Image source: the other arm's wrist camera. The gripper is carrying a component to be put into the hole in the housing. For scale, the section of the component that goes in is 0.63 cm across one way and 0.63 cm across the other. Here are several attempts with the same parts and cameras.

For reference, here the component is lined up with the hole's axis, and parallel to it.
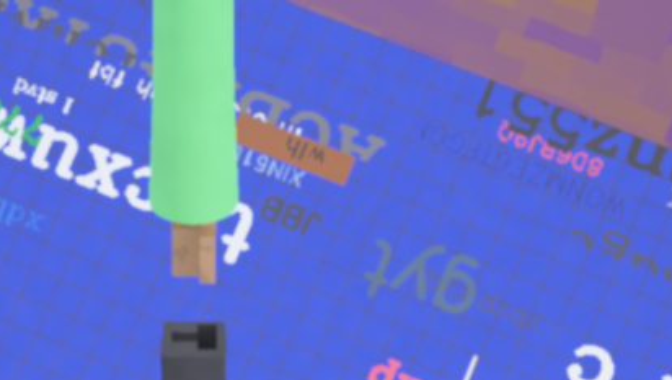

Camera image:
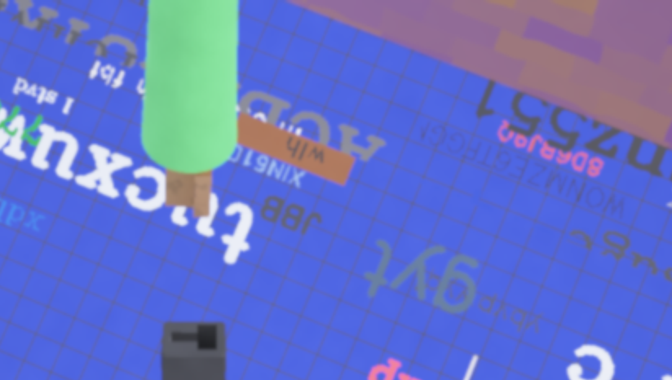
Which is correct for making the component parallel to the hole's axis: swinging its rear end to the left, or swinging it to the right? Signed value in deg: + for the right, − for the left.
-2
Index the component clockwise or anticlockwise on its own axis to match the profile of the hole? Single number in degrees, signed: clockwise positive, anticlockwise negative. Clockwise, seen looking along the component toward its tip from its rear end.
1
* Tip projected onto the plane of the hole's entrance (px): (188, 340)
